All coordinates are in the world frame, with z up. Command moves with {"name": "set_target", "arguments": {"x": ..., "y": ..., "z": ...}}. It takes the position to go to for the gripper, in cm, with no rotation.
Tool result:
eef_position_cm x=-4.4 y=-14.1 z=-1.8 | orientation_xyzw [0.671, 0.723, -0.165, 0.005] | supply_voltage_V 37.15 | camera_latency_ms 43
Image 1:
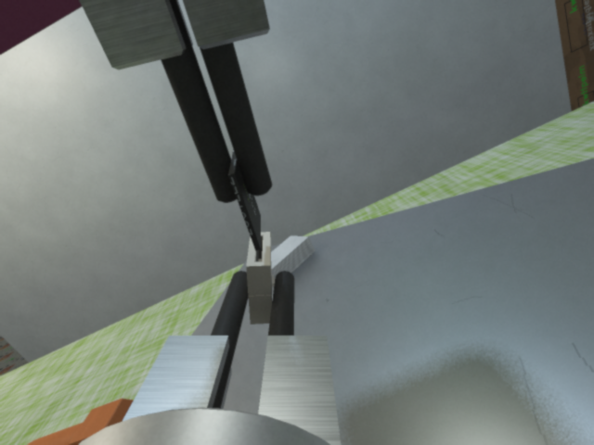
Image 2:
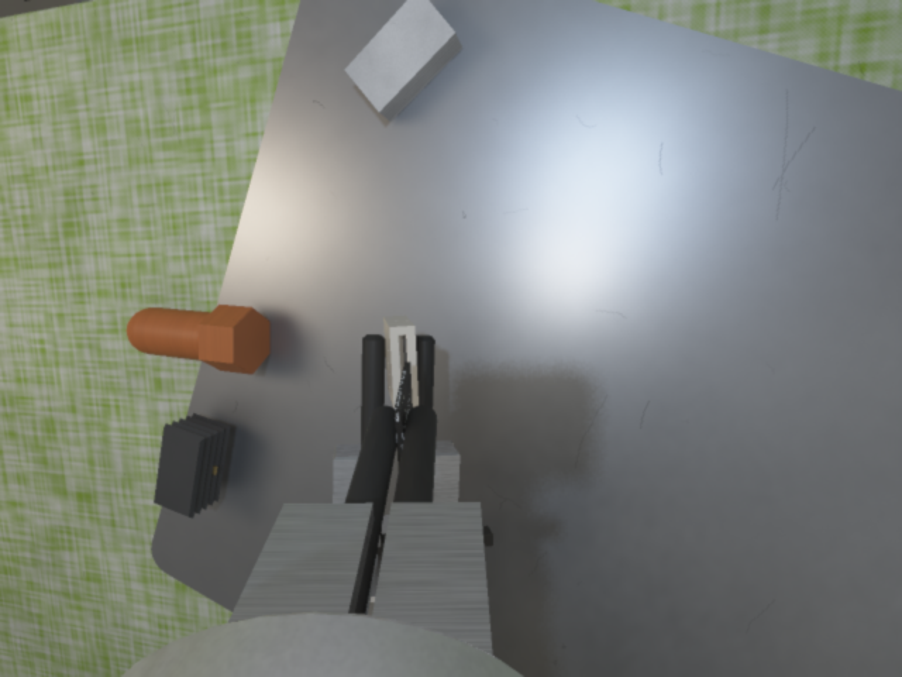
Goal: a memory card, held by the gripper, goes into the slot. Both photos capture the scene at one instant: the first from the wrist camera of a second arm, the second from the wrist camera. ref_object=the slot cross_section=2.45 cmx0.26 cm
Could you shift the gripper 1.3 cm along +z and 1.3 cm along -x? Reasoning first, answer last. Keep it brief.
Now at x=-4.4 y=-14.1 z=-1.8
Move by x=-1.3 y=0.0 z=1.3
x: -4.4 - 1.3 = -5.7
y: -14.1 + 0.0 = -14.1
z: -1.8 + 1.3 = -0.5
So: {"name": "set_target", "arguments": {"x": -5.7, "y": -14.1, "z": -0.5}}
